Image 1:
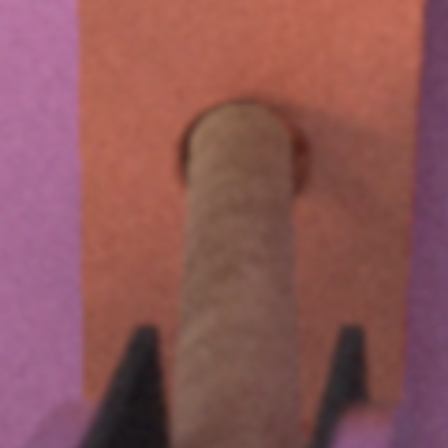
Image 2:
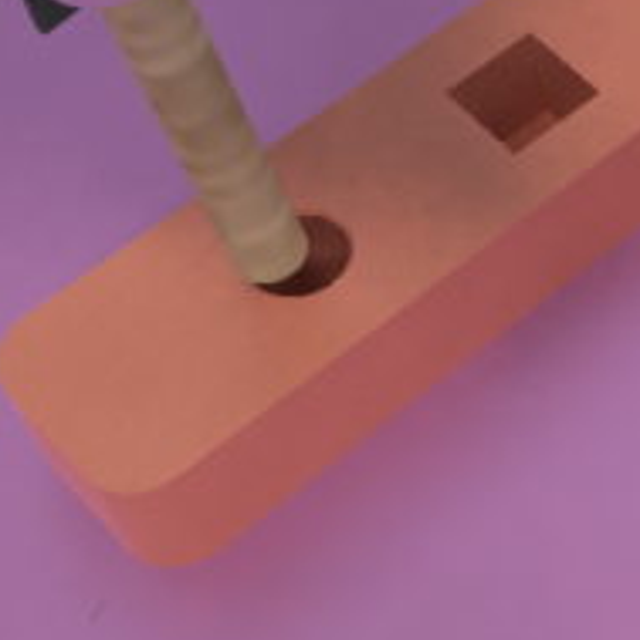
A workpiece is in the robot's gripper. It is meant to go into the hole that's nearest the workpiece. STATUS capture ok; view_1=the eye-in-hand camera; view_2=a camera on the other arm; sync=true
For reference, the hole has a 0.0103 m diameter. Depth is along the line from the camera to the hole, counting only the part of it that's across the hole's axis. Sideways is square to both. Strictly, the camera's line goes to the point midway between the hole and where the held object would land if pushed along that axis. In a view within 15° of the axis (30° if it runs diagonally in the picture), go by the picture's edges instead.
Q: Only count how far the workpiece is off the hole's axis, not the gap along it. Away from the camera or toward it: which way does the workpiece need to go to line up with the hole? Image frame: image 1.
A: away

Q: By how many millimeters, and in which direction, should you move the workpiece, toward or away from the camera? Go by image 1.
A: 2.6 mm away from the camera

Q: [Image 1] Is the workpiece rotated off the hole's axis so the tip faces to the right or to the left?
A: left

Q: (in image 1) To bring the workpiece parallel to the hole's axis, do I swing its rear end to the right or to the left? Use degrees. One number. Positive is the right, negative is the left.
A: -7
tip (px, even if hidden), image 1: [240, 143]
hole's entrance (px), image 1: [244, 164]
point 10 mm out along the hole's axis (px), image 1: [226, 222]
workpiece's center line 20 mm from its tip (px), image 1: [239, 263]
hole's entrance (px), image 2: [299, 253]
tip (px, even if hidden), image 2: [274, 259]
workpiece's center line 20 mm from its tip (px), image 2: [211, 133]
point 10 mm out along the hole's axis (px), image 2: [278, 198]
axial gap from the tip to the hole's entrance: 1.8 mm
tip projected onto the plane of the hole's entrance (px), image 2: [278, 269]
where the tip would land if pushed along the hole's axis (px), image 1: [243, 133]
